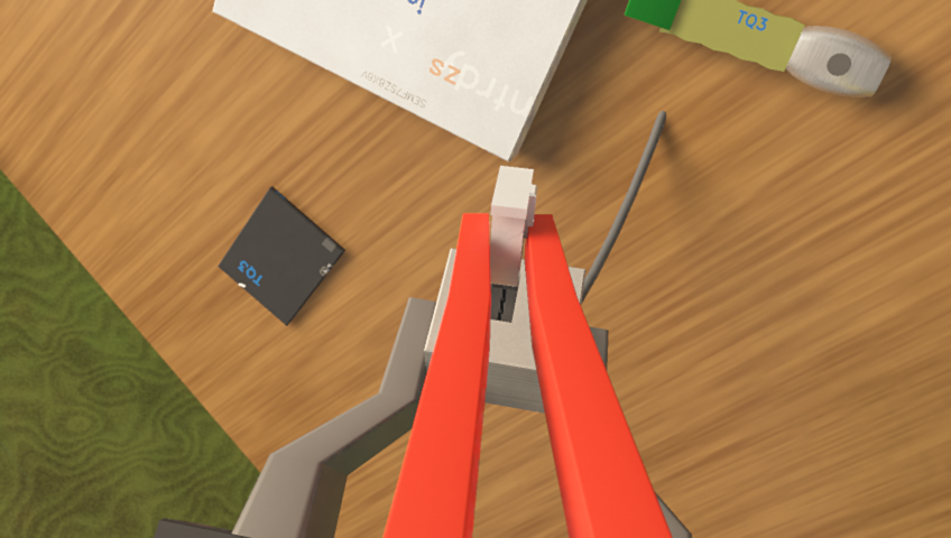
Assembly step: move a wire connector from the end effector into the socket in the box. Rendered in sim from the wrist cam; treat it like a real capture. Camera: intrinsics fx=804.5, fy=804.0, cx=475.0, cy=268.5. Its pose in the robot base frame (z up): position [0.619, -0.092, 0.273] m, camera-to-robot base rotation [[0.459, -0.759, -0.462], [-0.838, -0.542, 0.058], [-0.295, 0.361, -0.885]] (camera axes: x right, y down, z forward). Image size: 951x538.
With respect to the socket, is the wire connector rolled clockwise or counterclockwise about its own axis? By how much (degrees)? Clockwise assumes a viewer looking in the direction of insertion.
Counterclockwise, 3°
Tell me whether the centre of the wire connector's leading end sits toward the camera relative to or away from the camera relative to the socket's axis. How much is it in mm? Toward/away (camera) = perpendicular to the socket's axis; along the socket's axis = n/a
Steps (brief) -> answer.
Leading end at x=505, y=266, socket at x=502, y=295
Gap along the axis ≈ 19.9 mm
Pushed straight in, it lands at x=502, y=321
Its miss has a component of 25.5 px toward the camera
Scale that way ≈ 4.06 px/mm
Offset = 25.5 / 4.06 = 6.3 mm
Answer: Toward, 6.3 mm
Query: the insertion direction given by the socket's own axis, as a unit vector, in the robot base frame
[-0.81, -0.26, -0.53]
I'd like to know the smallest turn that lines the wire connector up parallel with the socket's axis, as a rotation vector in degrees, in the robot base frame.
[7, -17, -3]
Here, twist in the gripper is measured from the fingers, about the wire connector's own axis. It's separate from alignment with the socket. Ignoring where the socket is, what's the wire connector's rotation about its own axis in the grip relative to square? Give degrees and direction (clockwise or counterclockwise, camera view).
8° clockwise
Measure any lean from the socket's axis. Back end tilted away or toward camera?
away
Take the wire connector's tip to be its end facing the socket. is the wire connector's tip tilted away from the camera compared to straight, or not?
no
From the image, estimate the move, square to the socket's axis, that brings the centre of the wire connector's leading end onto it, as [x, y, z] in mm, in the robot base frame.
[2.3, 3.0, -5.0]
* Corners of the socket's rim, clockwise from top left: x=493, y=269, x=521, y=273, x=511, y=322, x=482, y=318
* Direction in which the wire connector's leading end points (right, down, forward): [-0.05, 0.80, 0.60]
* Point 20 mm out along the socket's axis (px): x=505, y=239
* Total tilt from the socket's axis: 19°
